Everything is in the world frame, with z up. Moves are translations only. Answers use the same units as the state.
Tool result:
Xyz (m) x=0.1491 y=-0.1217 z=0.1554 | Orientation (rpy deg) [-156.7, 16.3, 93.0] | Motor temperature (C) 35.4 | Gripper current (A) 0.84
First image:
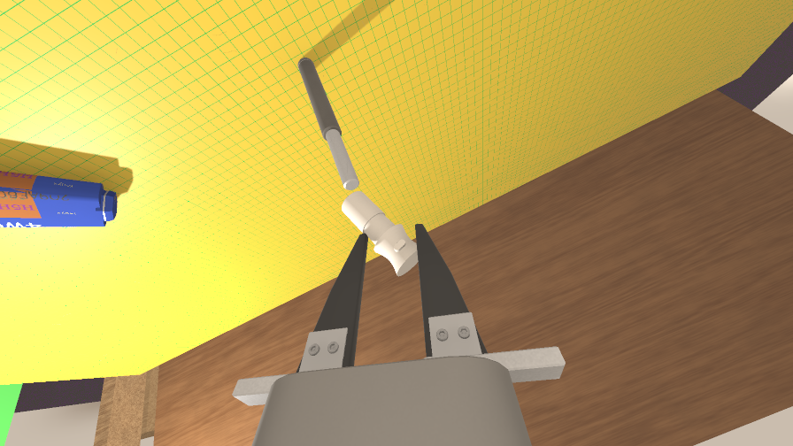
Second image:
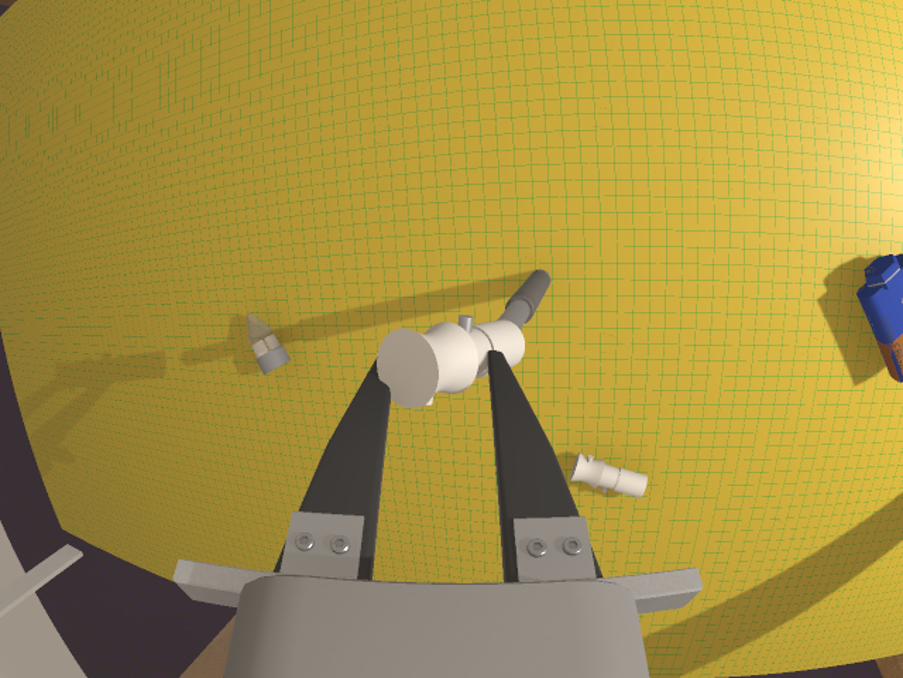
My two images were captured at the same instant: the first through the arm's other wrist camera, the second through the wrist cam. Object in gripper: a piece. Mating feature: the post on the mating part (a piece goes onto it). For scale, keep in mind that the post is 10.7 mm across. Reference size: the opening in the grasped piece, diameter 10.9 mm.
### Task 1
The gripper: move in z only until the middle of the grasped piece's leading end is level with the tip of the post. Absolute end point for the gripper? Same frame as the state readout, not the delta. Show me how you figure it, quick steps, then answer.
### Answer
Now at x=0.1491 y=-0.1217 z=0.1554
Move by x=0.0000 y=0.0000 z=-0.0116
x: 0.1491 + 0.0000 = 0.1491
y: -0.1217 + 0.0000 = -0.1217
z: 0.1554 - 0.0116 = 0.1438
=> x=0.1491 y=-0.1217 z=0.1438

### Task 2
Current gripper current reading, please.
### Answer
0.84 A

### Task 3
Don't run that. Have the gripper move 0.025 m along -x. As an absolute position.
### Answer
x=0.1241 y=-0.1217 z=0.1554
